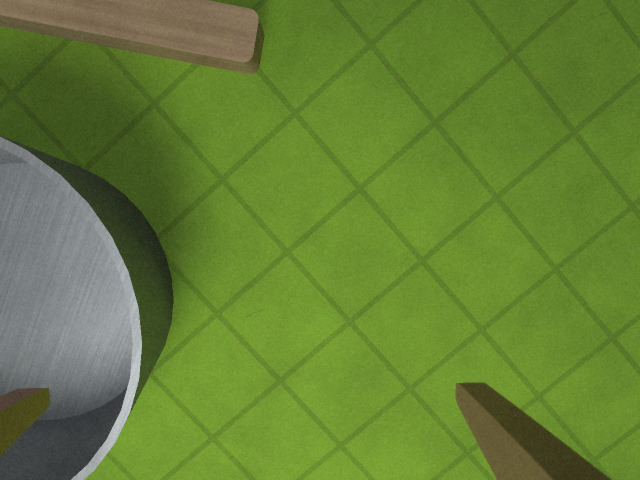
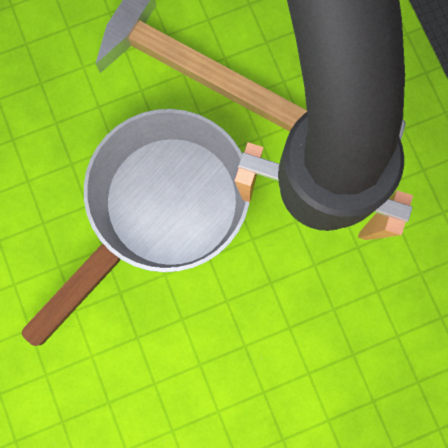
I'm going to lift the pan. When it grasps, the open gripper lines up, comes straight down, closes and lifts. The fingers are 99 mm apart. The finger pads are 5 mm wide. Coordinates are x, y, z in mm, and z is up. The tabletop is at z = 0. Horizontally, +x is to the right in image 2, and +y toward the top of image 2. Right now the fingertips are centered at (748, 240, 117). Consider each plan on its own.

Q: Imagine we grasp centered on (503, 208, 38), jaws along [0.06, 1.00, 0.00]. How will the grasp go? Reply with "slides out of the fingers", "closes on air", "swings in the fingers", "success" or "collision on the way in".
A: collision on the way in

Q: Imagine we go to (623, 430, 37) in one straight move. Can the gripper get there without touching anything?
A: Yes.

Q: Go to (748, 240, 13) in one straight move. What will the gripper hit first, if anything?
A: The pan
